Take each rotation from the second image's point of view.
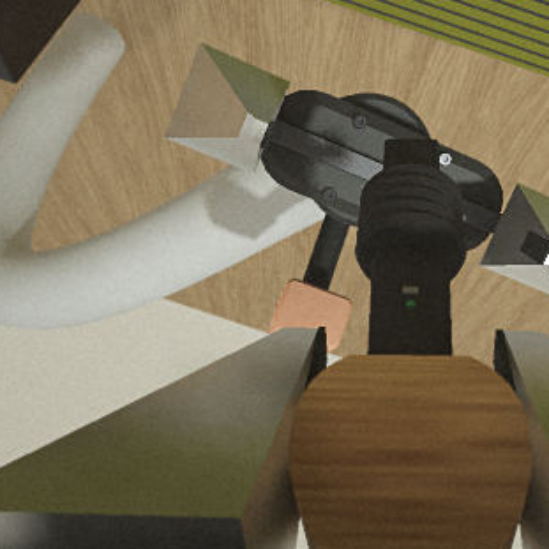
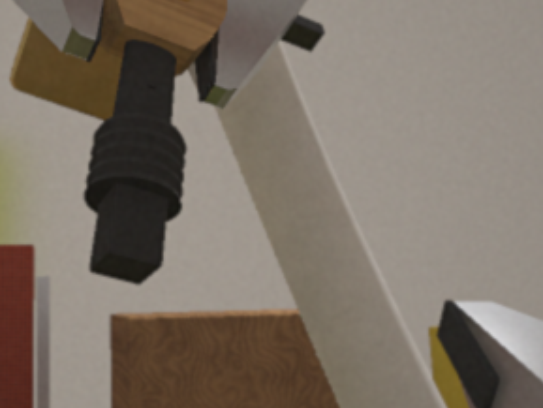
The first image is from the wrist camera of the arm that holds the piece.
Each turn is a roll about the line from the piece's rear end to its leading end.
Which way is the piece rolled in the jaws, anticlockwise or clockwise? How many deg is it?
0°
